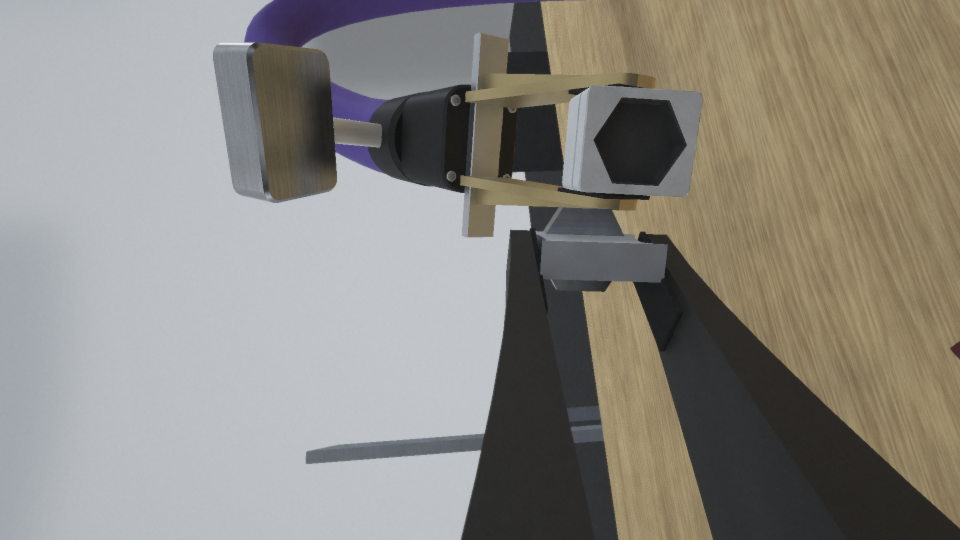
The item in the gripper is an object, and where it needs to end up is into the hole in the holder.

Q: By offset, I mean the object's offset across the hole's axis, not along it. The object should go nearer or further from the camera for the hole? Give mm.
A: Further, 13 mm.
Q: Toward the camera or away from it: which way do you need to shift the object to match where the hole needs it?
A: Away
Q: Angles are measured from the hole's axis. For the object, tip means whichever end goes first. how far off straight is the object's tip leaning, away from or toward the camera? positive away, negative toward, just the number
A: +2°
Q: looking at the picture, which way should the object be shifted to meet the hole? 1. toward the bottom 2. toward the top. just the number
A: 2
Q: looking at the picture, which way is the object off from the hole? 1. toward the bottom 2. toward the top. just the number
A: 1
